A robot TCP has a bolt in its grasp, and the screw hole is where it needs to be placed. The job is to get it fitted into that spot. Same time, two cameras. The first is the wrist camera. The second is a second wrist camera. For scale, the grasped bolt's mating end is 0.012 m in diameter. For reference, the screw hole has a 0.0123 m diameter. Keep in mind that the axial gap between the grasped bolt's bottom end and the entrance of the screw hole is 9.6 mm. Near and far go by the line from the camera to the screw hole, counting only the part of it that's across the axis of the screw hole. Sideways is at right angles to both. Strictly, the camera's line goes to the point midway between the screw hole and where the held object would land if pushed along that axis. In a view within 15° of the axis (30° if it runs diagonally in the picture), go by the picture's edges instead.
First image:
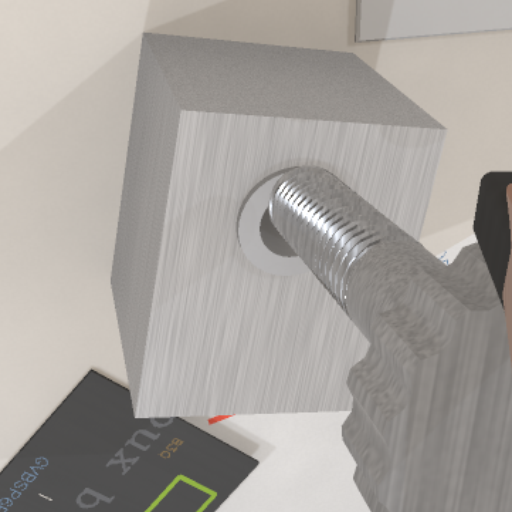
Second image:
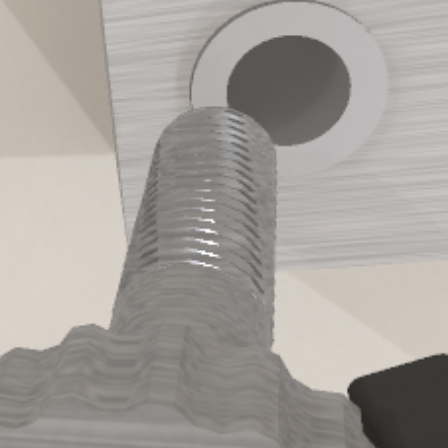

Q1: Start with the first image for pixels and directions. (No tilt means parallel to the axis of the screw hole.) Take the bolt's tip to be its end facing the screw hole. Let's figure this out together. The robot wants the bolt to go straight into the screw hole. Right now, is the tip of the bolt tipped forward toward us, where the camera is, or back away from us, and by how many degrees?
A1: Back away from us, 9 degrees.
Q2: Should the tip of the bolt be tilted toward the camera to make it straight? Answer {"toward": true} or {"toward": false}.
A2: {"toward": true}
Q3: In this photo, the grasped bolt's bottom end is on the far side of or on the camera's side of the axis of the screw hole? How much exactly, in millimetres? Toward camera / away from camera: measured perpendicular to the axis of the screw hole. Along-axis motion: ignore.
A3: 9 mm to the camera's side
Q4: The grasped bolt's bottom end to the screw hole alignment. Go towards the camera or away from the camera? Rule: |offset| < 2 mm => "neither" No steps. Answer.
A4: away
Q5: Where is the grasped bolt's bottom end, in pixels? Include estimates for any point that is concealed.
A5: [305, 202]
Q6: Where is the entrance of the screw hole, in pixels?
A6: [295, 224]
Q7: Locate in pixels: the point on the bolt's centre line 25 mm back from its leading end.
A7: [365, 261]
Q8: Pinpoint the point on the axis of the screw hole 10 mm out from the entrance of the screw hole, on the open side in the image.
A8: [314, 255]
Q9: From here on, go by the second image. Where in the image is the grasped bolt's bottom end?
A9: [214, 158]
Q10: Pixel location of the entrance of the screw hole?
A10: [287, 91]
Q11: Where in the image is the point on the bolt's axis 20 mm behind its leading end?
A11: [201, 248]
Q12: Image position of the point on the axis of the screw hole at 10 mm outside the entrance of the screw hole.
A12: [306, 120]
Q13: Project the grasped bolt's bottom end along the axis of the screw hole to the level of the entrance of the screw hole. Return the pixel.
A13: [203, 128]
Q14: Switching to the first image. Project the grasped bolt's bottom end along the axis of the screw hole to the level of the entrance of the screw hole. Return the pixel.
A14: [287, 175]
